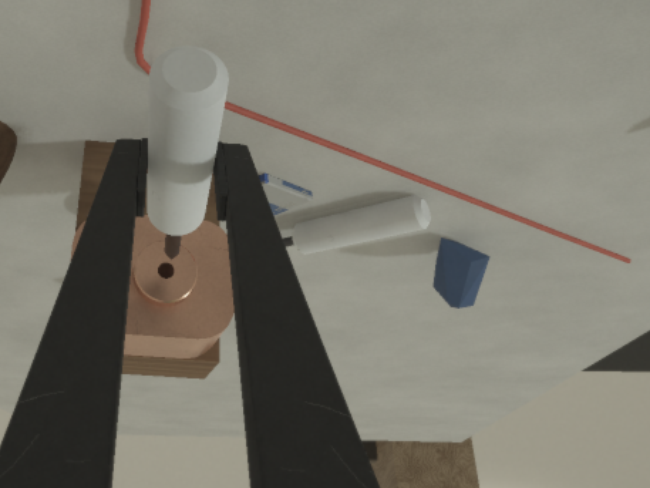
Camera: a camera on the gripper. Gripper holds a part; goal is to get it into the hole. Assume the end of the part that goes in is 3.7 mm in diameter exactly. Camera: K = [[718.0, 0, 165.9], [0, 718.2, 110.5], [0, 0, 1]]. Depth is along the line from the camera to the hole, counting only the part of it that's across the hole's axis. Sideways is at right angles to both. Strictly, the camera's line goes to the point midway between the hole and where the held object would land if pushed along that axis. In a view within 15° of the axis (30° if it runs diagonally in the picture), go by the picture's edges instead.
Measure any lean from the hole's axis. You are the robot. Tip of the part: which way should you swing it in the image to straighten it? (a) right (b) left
b
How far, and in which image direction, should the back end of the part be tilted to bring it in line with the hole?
5° to the right
